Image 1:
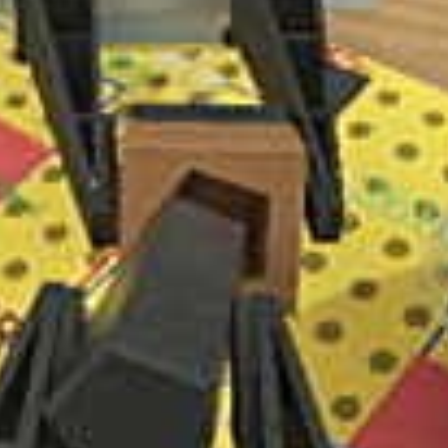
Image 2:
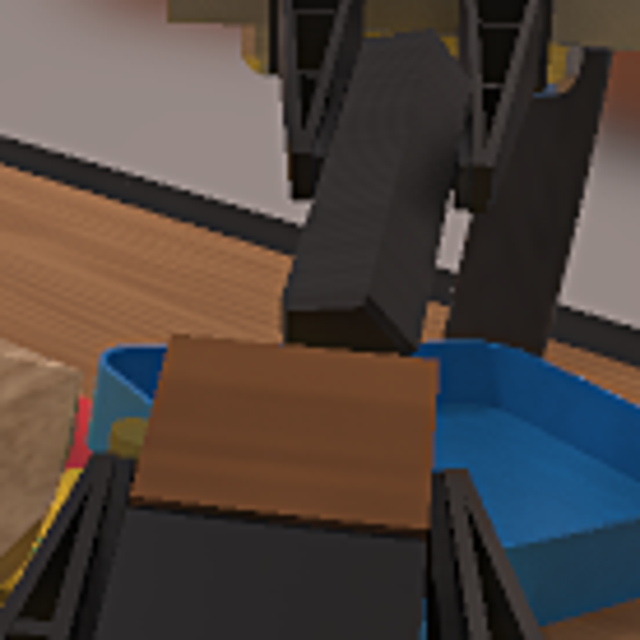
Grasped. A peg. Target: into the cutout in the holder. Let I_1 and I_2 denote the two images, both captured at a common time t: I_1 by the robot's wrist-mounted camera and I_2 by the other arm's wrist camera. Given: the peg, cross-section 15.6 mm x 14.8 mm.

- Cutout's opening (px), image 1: [210, 234]
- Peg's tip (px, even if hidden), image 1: [190, 255]
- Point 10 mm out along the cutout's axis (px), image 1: [212, 256]
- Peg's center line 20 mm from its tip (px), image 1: [173, 308]
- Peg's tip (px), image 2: [340, 346]
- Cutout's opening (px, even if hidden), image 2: [302, 420]
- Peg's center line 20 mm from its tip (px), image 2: [374, 217]
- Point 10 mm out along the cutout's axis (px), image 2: [313, 345]
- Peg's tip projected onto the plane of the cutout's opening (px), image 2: [330, 423]
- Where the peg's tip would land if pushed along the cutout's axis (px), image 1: [190, 233]
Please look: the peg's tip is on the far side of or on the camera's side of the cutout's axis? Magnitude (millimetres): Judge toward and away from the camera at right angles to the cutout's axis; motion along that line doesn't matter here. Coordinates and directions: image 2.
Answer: 0.3 mm to the camera's side
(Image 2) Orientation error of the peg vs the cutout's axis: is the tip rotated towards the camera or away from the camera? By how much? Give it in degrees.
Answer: 1 deg away
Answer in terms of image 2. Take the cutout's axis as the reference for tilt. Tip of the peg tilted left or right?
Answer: Left
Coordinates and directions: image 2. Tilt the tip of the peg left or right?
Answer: Right
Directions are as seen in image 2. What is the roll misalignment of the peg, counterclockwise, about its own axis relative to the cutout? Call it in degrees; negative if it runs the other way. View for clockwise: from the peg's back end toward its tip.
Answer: -2
